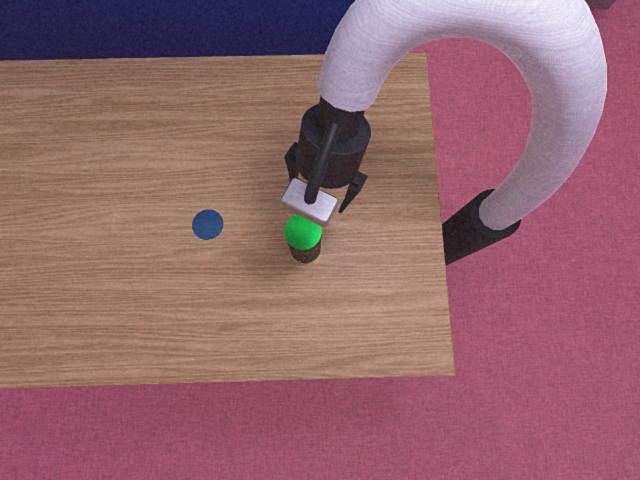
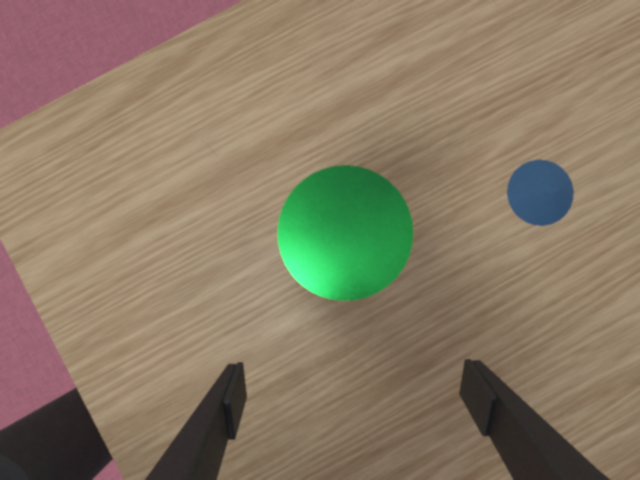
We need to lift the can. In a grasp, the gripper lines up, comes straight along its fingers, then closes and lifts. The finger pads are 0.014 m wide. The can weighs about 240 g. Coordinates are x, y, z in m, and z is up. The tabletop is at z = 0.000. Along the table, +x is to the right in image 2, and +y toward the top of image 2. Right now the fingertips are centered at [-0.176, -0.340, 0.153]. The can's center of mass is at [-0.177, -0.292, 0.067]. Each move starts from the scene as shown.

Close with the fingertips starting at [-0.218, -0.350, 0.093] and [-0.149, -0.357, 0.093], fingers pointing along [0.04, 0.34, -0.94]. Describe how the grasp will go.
The fingers miss it, and close on air.

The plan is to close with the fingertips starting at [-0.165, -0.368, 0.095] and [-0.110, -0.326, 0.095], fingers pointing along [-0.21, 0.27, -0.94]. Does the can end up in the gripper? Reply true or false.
false

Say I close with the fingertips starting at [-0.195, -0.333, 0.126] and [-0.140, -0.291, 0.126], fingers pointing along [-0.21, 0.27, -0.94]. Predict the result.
It slips out as the fingers close.

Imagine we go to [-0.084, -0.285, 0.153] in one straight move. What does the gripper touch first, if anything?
Nothing

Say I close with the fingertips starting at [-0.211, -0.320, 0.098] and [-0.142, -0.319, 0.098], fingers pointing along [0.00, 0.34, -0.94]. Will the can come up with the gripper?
No.

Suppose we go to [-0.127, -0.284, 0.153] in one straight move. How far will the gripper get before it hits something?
All the way

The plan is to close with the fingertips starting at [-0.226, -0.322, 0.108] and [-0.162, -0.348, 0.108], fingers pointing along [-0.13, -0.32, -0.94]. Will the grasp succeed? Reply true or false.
false

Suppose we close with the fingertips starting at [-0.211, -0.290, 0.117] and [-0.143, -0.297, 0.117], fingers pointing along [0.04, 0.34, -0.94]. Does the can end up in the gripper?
Yes.

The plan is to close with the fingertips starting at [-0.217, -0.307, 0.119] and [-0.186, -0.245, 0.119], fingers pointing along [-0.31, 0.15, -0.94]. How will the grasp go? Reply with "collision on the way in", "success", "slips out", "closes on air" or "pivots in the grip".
slips out

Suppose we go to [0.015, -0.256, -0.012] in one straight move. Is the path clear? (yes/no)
no

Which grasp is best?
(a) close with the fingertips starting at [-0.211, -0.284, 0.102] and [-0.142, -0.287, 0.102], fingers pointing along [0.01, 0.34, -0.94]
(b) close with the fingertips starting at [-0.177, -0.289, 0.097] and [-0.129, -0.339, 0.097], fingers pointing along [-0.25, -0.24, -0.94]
(a)

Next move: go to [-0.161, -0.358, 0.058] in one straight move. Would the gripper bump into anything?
No
